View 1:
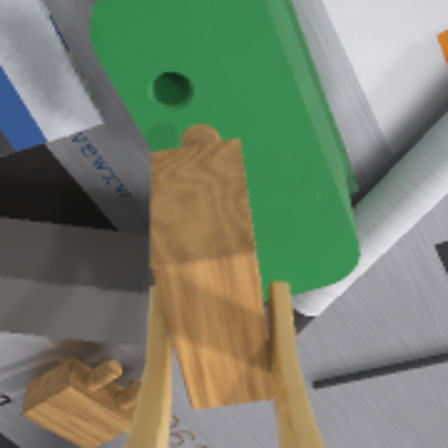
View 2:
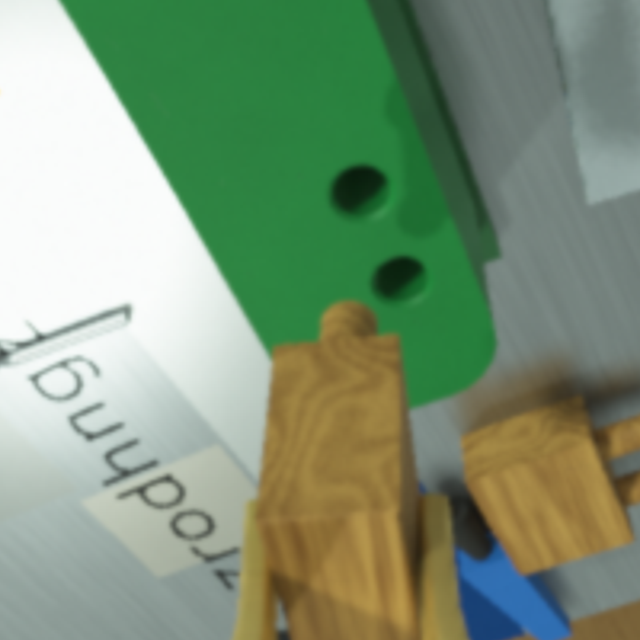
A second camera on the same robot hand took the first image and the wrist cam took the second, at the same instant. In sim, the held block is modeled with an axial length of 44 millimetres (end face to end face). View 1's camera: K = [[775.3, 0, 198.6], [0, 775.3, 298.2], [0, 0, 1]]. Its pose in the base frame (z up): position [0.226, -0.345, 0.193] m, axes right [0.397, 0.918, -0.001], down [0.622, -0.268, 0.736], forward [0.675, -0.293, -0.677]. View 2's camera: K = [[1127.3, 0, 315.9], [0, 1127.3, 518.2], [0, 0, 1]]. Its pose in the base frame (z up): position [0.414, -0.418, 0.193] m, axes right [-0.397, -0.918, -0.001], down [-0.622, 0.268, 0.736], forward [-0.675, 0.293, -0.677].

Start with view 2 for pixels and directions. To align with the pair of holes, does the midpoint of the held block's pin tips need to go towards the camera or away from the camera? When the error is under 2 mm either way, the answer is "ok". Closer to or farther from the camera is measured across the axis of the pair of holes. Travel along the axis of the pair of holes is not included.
towards
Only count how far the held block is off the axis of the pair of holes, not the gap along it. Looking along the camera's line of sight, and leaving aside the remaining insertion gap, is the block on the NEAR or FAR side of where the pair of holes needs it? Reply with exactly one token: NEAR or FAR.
FAR
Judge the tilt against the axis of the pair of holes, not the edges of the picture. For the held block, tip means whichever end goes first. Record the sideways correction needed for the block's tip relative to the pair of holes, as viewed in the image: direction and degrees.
Left, 3°
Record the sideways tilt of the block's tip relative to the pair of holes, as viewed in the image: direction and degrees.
Right, 3°
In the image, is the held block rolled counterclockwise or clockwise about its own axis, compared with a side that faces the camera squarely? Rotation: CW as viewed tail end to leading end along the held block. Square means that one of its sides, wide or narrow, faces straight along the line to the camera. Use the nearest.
counterclockwise
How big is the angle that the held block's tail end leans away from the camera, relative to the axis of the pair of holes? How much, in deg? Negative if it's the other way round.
1
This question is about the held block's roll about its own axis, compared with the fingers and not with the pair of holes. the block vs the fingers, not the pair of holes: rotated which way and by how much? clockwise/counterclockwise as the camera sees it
counterclockwise, 7°
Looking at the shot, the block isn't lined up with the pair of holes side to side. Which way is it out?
Left
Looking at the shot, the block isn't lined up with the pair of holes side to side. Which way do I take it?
Right
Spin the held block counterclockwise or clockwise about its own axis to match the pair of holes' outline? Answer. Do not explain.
counterclockwise
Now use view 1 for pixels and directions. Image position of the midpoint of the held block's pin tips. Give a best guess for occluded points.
(206, 174)
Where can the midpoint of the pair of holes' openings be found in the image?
(187, 121)
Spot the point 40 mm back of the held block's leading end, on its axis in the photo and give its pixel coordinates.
(218, 321)
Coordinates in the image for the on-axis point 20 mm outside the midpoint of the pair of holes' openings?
(186, 176)
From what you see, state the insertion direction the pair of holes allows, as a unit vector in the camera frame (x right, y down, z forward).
[0.00, -0.74, 0.68]
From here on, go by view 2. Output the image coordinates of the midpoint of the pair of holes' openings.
(382, 239)
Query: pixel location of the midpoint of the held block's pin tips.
(358, 368)
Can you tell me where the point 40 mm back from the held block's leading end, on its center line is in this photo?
(351, 591)
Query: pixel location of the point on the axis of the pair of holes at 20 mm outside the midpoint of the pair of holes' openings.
(387, 319)
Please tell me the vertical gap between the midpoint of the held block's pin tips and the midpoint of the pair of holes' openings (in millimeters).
25.3 mm
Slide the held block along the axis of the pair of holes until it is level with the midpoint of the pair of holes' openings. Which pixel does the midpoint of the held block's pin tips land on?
(354, 264)
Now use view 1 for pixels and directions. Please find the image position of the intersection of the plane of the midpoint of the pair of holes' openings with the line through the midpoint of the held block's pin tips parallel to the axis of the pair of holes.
(205, 103)
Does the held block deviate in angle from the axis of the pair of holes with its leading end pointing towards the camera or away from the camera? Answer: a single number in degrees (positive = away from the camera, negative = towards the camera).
1
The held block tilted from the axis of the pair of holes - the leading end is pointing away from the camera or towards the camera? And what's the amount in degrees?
away, 1°
